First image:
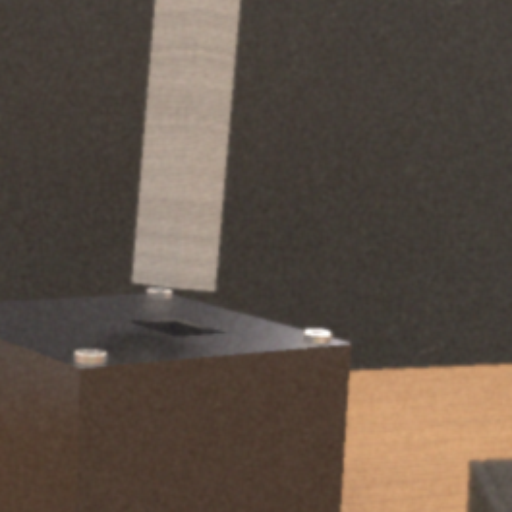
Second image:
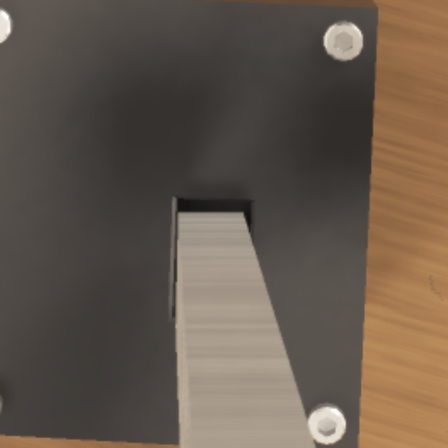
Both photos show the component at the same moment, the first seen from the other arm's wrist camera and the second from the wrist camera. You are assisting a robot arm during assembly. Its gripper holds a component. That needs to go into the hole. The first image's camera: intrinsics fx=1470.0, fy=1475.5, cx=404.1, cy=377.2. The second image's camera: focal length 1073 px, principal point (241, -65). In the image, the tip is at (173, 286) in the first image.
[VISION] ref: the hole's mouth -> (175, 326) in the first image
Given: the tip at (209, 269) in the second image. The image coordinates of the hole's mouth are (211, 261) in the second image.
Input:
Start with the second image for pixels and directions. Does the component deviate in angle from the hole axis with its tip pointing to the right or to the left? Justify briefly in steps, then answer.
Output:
Tip at (209, 269)
50 mm back along its center line: (229, 403)
If it were straight, that would be at (180, 434)
The difference has a component of 42.7 px to the right
At about 9.06 px/mm, that's 42.7 / 9.06 = 4.7 mm
Its tail end leans asin(4.7 / 50) = 5° that way, so its tip points to the left
Answer: Left

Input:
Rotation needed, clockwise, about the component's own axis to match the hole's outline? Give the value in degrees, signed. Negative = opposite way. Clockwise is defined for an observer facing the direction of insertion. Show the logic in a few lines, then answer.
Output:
Across its tip, its midline runs from (176, 269) to (241, 269)
Matched to the hole, that would run from (177, 269) to (241, 270)
So it's rolled about 1° anticlockwise
Answer: 1

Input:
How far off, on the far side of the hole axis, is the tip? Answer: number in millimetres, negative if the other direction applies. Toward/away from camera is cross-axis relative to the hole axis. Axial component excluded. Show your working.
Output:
The second image: tip at (209, 269), hole at (211, 261)
The first image: tip at (173, 286), hole at (175, 326)
Let g be the gap along the axis, d the offset away from the second image's camera, and s the offset to the right in the second image
s ≈ -0.1 mm
In the second image it looks 1.3 mm out along the axis: 0.35 g + 0.94 d = 1.3
In the first image it looks 9.1 mm out along the axis: 0.98 g - 0.16 d + 0.08 s = 9.1
Solving: g = 9.0 mm, d = -2.0 mm
Answer: -2.0

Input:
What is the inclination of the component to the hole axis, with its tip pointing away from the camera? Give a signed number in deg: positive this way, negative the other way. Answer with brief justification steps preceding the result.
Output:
Tip at (209, 269)
50 mm back along its center line: (229, 403)
If it were straight, that would be at (180, 434)
The difference has a component of 38.1 px nearer to the camera
At about 8.83 px/mm, that's 38.1 / 8.83 = 4.3 mm
Its tail end leans asin(4.3 / 50) = 5° that way, so its tip points further from the camera
Answer: 5
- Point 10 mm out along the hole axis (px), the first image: (177, 283)
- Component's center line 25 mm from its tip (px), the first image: (182, 175)
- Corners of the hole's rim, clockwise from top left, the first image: (128, 321), (174, 318), (224, 332), (177, 336)
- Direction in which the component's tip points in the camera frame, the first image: [-0.10, 0.99, 0.07]
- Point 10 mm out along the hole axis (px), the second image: (207, 283)
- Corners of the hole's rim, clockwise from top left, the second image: (176, 199), (251, 203), (246, 322), (171, 318)
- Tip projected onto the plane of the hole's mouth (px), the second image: (213, 249)
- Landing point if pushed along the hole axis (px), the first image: (171, 325)

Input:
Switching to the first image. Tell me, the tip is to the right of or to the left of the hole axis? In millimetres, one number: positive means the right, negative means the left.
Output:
-0.9

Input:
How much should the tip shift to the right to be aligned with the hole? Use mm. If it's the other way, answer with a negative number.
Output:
0.9

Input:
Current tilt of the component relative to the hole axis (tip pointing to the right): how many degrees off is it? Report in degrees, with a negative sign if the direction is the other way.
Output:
-3

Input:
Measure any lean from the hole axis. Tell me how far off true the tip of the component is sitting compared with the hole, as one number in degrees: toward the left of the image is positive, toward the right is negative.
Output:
3°
